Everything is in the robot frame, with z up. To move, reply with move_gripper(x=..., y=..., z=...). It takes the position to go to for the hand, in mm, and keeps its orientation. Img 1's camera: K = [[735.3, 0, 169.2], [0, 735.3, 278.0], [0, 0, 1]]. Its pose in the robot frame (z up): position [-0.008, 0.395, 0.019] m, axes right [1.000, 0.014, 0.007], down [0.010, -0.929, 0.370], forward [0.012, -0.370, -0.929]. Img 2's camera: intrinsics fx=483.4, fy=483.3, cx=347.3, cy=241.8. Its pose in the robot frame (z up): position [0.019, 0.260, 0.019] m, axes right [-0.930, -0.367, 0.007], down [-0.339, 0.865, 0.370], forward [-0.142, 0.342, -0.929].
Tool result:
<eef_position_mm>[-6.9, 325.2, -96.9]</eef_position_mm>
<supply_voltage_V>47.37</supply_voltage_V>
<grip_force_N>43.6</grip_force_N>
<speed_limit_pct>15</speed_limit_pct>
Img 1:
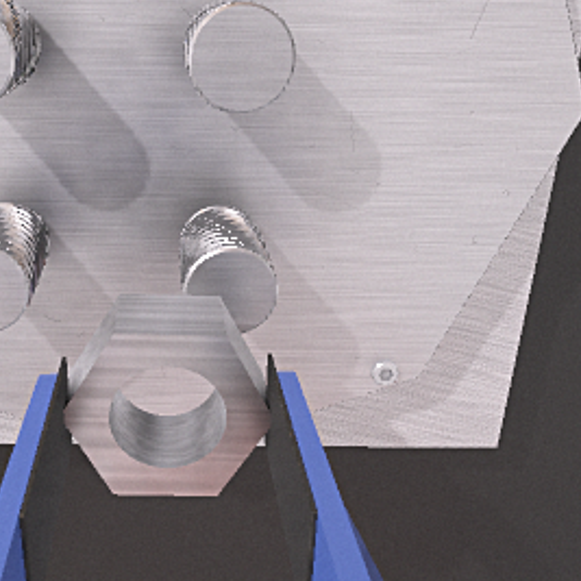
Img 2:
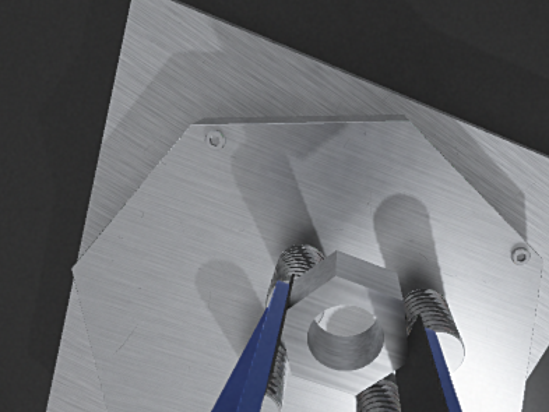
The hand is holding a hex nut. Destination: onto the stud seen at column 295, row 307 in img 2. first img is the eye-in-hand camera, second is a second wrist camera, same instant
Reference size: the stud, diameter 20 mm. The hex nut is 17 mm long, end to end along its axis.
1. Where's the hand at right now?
[-6.9, 325.2, -96.9]

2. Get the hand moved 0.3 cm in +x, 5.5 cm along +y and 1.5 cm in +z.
move_gripper(x=-3.9, y=380.2, z=-81.9)

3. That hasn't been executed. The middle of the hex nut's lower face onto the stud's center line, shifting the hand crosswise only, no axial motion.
move_gripper(x=5.8, y=337.0, z=-96.9)

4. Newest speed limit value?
15%
